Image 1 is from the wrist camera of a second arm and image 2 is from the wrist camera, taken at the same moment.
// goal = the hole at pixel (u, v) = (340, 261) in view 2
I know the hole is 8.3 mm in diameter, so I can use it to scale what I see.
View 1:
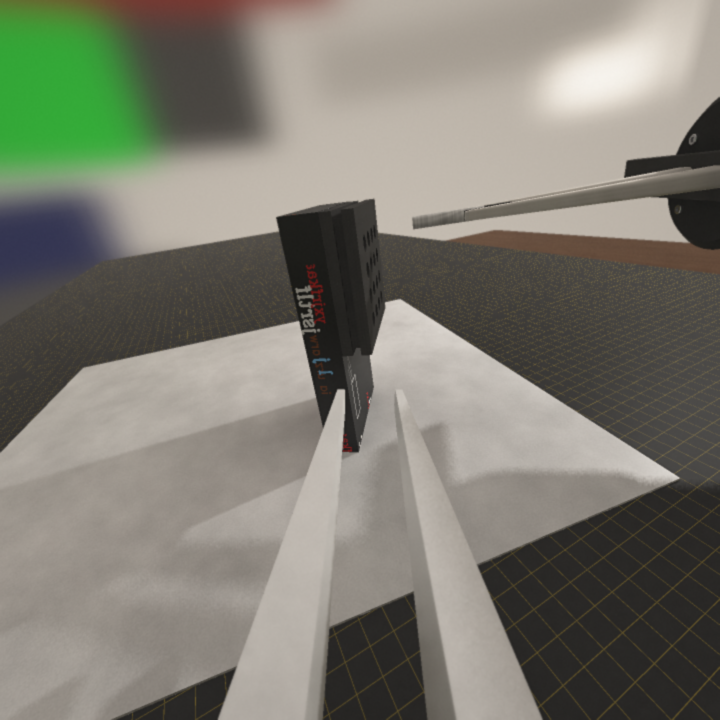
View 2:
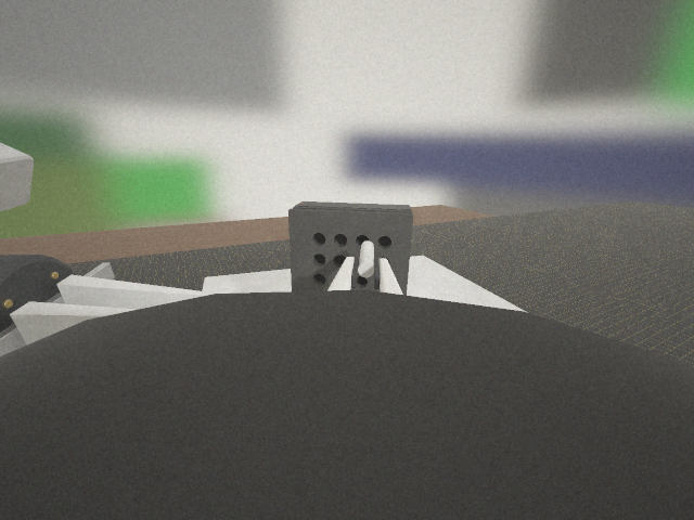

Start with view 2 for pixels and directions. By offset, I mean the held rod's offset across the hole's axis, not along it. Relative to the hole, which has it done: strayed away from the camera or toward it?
toward
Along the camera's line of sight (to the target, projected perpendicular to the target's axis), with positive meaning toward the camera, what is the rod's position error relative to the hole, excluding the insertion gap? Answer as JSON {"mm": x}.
{"mm": 20.8}
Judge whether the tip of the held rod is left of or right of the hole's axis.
right
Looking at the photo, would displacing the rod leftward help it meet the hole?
Yes
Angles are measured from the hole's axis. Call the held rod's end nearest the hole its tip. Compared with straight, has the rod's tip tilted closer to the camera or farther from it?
Farther from the camera.
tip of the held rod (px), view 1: [412, 223]
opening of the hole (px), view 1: [371, 264]
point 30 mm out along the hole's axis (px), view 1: [427, 259]
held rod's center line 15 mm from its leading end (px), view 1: [439, 218]
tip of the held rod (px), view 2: [367, 246]
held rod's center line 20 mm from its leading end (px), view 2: [366, 257]
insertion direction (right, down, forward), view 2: [0.11, -0.32, 0.94]
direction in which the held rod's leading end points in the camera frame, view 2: [0.08, -0.29, 0.95]
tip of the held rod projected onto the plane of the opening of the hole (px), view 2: [369, 236]
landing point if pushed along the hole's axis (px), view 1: [371, 227]
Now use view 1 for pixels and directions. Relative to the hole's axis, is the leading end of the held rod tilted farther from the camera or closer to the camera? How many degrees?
1.6 degrees closer
